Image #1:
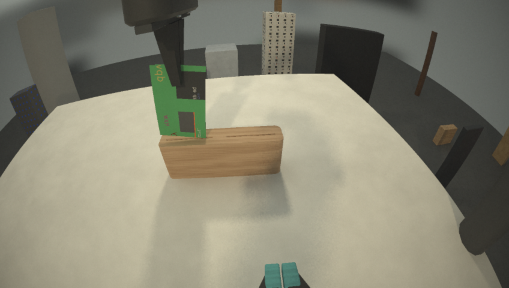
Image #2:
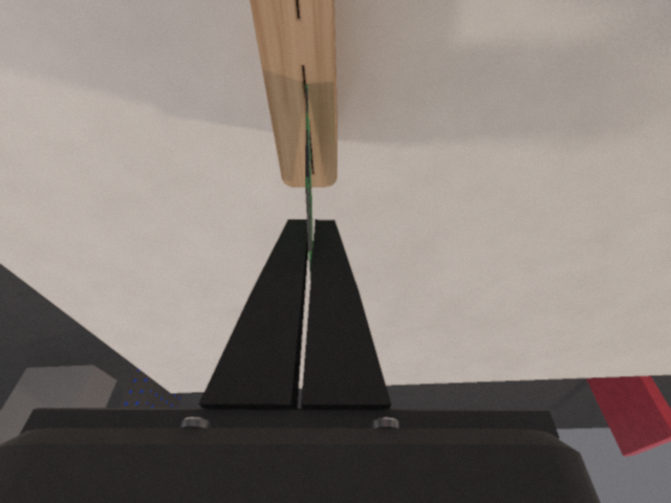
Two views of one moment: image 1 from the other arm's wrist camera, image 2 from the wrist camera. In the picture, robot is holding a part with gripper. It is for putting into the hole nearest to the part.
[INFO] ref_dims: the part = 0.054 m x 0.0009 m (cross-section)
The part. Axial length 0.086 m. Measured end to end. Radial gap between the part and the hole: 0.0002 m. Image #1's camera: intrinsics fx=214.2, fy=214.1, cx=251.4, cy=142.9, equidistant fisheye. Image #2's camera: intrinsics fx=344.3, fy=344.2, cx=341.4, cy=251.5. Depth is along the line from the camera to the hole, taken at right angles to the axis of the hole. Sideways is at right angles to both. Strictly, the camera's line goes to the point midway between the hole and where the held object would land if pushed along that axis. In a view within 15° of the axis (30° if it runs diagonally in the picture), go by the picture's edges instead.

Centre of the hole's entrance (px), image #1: (188, 138)
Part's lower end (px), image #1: (182, 136)
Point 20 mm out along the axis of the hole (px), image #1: (185, 124)
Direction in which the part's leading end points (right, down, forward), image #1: [-0.12, 0.73, 0.67]
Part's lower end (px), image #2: (309, 143)
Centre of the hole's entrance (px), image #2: (308, 127)
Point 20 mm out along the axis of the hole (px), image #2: (306, 150)
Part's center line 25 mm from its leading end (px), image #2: (309, 169)
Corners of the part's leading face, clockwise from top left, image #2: (305, 86), (308, 86), (312, 190), (310, 190)
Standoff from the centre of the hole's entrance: 4 mm
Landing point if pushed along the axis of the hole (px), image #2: (309, 139)
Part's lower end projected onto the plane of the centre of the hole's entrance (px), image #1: (183, 138)
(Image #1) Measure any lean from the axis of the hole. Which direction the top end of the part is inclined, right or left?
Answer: It is inclined to the right.
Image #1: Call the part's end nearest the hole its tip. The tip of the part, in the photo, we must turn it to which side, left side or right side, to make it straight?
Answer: right
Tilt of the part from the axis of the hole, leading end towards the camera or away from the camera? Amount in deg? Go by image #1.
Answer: 6.2° away
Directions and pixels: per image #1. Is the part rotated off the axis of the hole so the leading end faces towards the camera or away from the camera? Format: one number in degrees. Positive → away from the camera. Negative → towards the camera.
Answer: 6.2
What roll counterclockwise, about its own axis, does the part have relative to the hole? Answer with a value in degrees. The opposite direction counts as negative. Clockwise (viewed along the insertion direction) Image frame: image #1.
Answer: -2.5
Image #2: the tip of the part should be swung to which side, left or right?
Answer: right
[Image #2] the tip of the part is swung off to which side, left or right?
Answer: left
